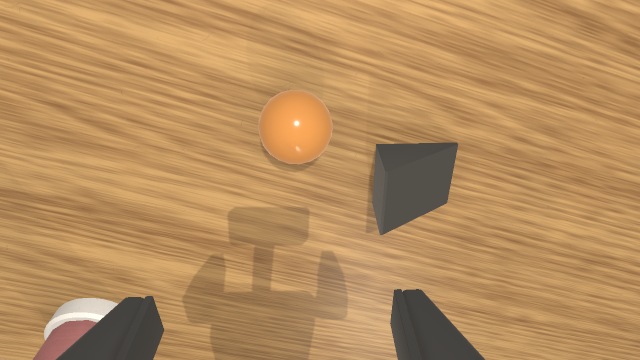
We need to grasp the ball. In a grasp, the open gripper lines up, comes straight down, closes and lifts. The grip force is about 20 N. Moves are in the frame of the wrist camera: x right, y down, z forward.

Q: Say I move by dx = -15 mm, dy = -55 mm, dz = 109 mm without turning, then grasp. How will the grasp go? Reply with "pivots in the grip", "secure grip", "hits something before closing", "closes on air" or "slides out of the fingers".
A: closes on air

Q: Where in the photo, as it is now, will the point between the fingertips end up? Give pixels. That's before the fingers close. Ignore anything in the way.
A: (272, 160)
